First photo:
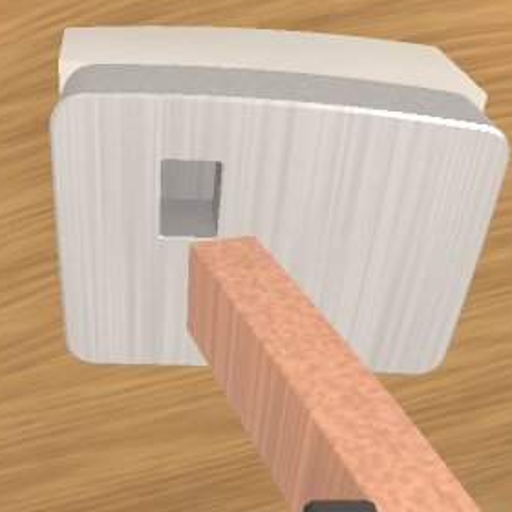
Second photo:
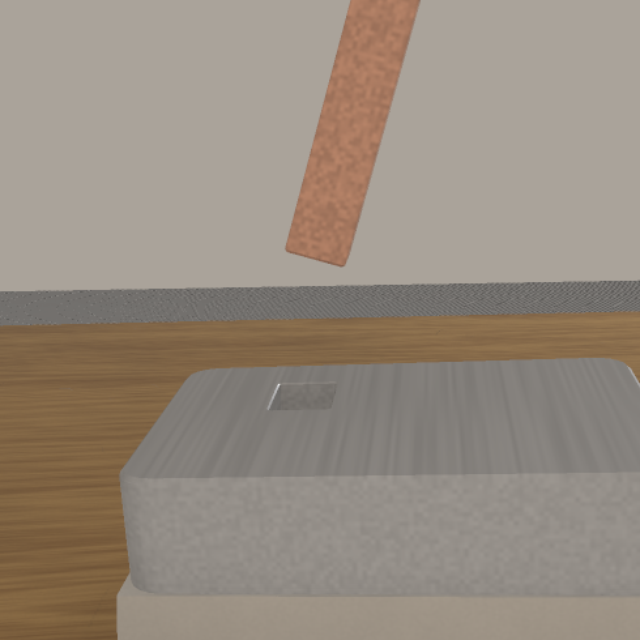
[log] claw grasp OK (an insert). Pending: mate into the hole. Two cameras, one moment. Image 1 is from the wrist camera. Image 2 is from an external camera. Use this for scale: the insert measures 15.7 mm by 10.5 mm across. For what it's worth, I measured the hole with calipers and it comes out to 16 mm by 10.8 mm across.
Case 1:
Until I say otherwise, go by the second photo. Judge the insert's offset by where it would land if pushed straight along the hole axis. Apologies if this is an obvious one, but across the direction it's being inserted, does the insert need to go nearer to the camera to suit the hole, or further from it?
further
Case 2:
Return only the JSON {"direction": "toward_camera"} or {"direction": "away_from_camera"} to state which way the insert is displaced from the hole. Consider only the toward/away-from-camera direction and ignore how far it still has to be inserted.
{"direction": "toward_camera"}
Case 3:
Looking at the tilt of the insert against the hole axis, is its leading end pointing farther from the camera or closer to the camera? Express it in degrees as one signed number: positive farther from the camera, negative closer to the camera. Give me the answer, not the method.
-1
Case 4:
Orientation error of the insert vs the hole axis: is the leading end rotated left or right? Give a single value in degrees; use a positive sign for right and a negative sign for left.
-18
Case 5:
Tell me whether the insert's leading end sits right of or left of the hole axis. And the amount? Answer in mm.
Right, 4.0 mm
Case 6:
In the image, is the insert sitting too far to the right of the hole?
Yes
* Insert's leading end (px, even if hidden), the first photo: (219, 282)
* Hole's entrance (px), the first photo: (190, 200)
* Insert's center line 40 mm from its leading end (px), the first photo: (343, 459)
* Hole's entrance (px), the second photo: (303, 395)
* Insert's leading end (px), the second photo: (317, 254)
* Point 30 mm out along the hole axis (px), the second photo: (293, 231)
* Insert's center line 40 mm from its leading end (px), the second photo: (381, 20)
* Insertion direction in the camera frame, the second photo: [0.07, 0.96, 0.28]
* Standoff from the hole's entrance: 25.9 mm
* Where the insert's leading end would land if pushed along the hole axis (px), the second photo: (325, 396)
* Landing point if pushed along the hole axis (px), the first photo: (212, 204)
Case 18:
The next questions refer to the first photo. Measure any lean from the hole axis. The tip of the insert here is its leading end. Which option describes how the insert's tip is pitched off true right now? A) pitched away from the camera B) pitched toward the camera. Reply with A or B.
A
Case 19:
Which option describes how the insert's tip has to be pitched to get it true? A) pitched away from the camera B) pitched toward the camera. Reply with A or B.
B
